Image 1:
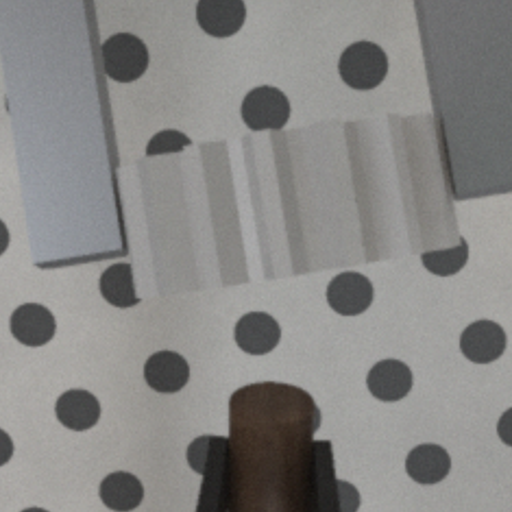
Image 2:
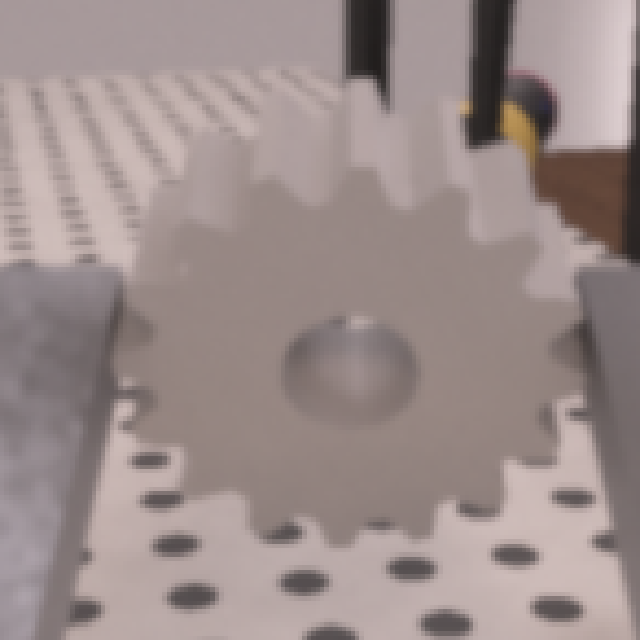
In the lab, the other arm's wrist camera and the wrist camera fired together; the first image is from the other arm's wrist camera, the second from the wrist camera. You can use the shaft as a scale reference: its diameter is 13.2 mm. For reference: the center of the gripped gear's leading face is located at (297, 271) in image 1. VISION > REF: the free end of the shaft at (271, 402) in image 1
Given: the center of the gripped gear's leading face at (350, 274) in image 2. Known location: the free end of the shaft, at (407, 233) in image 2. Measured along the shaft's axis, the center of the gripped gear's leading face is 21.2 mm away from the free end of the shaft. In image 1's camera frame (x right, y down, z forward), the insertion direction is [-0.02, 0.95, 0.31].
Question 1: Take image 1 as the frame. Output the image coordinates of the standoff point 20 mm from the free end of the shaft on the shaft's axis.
(275, 281)

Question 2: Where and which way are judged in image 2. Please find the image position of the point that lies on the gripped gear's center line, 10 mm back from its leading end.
(350, 325)

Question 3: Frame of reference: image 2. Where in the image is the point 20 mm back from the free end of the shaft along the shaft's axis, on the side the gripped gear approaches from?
(379, 264)

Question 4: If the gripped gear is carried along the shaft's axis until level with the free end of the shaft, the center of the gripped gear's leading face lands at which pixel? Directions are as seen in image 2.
(383, 241)

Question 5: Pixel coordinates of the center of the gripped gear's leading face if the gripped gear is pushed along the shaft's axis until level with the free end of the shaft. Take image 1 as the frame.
(292, 399)

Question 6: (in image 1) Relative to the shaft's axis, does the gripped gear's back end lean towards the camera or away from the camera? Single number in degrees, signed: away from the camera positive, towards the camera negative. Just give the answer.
21

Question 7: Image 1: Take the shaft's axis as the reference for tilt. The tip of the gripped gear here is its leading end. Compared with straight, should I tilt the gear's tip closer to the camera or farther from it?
Farther from the camera.

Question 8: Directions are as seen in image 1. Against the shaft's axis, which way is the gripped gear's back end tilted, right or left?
Left

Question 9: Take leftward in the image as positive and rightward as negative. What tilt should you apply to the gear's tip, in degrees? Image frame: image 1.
12°

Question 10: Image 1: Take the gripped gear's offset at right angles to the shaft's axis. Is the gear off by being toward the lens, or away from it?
Away from the lens, 1 mm.

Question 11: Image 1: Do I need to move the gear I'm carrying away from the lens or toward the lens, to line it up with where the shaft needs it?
I need to move it toward the lens.

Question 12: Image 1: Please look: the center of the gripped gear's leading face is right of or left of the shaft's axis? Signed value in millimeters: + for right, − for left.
3
